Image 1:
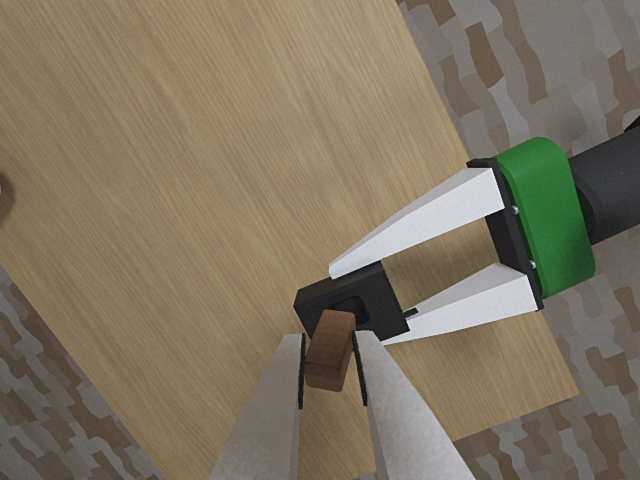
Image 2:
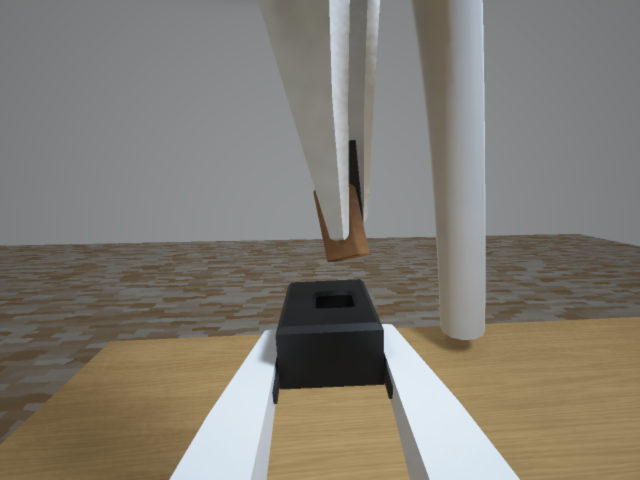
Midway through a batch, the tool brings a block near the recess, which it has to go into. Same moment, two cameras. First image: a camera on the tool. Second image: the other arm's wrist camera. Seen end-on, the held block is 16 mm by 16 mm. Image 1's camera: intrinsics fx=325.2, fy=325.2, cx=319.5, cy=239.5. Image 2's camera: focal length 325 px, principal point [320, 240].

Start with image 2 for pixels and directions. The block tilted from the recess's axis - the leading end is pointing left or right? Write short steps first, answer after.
Leading end at [349, 258]
10 mm back along its center line: [344, 236]
If it were straight, that would be at [348, 236]
The difference has a component of 3.9 px left
At about 2.3 px/mm, that's 3.9 / 2.3 = 1.7 mm
Its tail end leans asin(1.7 / 10) = 10° that way, so its leading end points right
Final answer: right
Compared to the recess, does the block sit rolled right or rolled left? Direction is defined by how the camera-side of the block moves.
left
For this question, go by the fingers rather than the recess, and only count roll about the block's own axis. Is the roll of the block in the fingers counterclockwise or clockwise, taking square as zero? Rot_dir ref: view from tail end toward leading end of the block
counterclockwise
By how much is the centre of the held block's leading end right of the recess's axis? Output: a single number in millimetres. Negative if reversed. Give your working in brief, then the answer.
Leading end at [349, 258], recess at [334, 298]
Gap along the axis ≈ 17.3 mm
Pushed straight in, it lands at [350, 295]
Its miss has a component of 15.9 px right
Scale that way ≈ 2.26 px/mm
Offset = 15.9 / 2.26 = 7.0 mm
Final answer: 7.0
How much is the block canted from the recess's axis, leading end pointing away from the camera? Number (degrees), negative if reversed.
-18
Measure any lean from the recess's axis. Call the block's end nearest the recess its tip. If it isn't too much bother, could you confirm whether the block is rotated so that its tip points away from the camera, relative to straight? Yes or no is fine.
No
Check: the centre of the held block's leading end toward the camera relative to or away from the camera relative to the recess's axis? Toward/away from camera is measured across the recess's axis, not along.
away
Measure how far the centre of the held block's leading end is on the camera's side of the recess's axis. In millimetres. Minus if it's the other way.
-3.2
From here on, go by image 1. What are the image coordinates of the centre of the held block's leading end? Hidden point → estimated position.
[339, 322]
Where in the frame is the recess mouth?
[349, 315]
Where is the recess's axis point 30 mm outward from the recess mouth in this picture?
[351, 347]
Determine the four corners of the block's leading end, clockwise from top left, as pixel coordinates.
[323, 309], [354, 312], [355, 335], [326, 331]
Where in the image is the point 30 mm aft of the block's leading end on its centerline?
[323, 373]
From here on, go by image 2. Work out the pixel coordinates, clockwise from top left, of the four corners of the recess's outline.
[315, 292], [351, 291], [355, 305], [315, 307]
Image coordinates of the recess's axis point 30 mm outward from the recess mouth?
[331, 231]
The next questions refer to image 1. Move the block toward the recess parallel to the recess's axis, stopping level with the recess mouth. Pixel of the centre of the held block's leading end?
[339, 306]
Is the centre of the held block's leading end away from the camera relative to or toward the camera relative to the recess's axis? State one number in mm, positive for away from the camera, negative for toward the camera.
-5.6
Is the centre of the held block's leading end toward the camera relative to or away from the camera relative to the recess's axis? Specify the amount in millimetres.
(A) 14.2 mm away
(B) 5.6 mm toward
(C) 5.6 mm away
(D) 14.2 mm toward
B
